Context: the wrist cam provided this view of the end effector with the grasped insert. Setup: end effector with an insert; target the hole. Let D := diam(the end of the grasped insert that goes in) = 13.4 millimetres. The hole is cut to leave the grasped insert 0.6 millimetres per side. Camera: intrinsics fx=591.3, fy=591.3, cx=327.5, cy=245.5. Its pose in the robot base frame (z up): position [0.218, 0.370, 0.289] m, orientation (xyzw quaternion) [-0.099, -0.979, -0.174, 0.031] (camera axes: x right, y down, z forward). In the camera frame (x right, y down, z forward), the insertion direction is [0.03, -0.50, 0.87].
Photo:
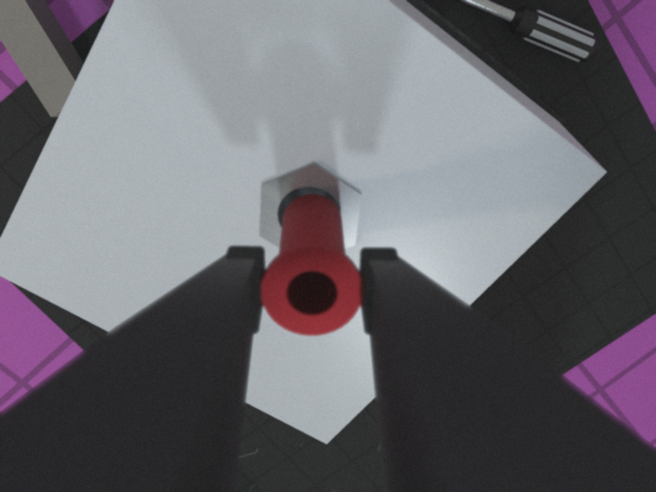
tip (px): [312, 221]
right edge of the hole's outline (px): [340, 219]
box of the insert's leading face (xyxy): [282, 193, 341, 248]
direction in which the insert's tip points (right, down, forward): [-0.02, -0.44, 0.90]
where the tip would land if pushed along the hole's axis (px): [312, 216]
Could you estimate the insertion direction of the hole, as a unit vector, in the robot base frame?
[-0.16, -0.15, -0.98]
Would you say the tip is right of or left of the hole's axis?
right
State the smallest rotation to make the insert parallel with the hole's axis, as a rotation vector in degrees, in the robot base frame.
[-3, 4, 0]
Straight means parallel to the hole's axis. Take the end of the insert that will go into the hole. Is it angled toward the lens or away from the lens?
Away from the lens
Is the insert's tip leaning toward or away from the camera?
It's leaning away from the camera.
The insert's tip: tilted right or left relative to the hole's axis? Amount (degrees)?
left, 3°
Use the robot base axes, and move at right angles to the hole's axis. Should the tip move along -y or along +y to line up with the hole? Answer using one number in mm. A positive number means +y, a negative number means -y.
-0.2
